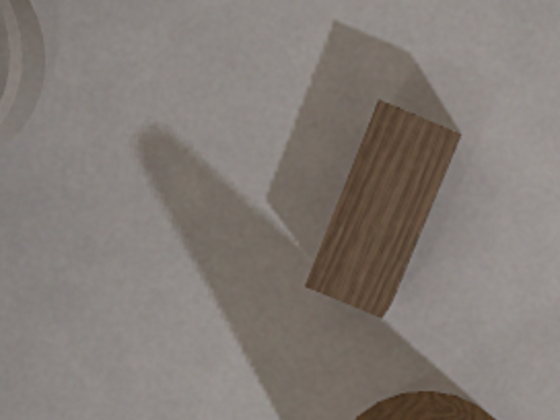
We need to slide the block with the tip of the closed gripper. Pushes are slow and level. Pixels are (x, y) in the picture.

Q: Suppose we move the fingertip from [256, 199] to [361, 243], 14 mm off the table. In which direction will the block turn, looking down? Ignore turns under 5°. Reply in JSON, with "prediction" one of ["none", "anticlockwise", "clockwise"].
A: {"prediction": "anticlockwise"}
